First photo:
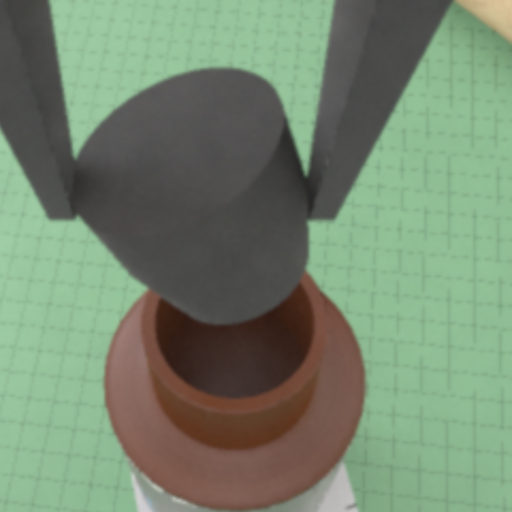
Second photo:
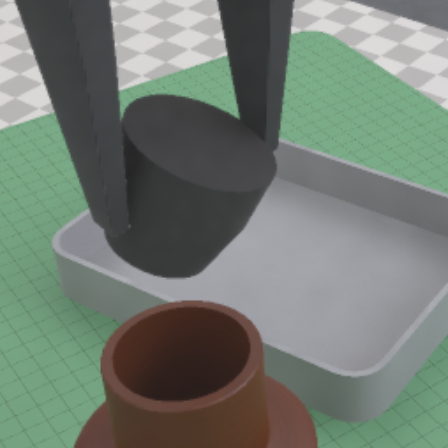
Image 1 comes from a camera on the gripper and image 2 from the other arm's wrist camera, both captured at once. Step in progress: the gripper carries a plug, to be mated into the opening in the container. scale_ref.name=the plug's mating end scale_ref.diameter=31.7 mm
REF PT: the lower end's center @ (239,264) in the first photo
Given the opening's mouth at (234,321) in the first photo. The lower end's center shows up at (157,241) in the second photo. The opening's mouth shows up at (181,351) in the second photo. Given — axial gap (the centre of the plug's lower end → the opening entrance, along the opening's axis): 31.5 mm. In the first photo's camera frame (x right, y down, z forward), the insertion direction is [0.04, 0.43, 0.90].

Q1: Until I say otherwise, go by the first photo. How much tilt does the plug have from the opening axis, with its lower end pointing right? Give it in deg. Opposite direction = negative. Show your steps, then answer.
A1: Lower end at (239,264)
20 mm back along its center line: (192,182)
If it were straight, that would be at (240,203)
The difference has a component of 48.6 px left
At about 6.79 px/mm, that's 48.6 / 6.79 = 7.2 mm
Its top leans asin(7.2 / 20) = 21° that way, so its lower end points right
Final answer: +21

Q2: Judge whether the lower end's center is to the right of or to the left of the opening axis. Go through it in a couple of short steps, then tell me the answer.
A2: Lower end at (239,264), opening at (234,321)
Gap along the axis ≈ 31.5 mm
Pushed straight in, it lands at (238,334)
Its miss has a component of 4.0 px right
Scale that way ≈ 5.03 px/mm
Offset = 4.0 / 5.03 = 0.8 mm
Final answer: Right

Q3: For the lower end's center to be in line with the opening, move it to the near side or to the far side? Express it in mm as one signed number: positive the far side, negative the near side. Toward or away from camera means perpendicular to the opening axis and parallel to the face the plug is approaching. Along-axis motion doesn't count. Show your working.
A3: The first photo: lower end at (239,264), opening at (234,321)
The second photo: lower end at (157,241), opening at (181,351)
Let g be the gap along the axis, d the offset away from the first photo's camera, and s the offset to the right in the first photo
s ≈ 0.8 mm
In the first photo it looks 9.5 mm out along the axis: 0.38 g + 0.92 d - 0.01 s = 9.5
In the second photo it looks 24.5 mm out along the axis: 0.74 g - 0.59 d - 0.33 s = 24.5
Solving: g = 31.4 mm, d = -2.6 mm
Final answer: +2.6

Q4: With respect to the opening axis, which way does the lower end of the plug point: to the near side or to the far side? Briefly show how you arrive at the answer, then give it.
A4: Lower end at (239,264)
20 mm back along its center line: (192,182)
If it were straight, that would be at (240,203)
The difference has a component of 27.3 px to the far side
At about 5.86 px/mm, that's 27.3 / 5.86 = 4.7 mm
Its top leans asin(4.7 / 20) = 14° that way, so its lower end points to the near side
Final answer: Near side
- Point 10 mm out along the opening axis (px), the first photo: (234,301)
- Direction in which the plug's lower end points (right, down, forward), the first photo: [0.39, 0.60, 0.70]
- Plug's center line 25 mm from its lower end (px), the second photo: (197,151)
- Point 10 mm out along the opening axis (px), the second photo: (177,319)
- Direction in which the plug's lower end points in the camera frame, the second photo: [-0.42, 0.78, 0.47]
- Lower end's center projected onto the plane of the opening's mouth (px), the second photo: (172,347)
